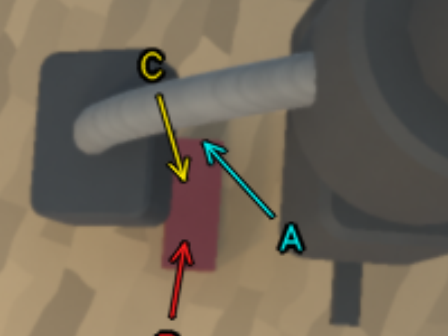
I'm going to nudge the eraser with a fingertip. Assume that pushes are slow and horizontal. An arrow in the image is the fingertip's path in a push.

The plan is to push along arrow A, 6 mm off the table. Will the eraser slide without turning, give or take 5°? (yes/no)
no
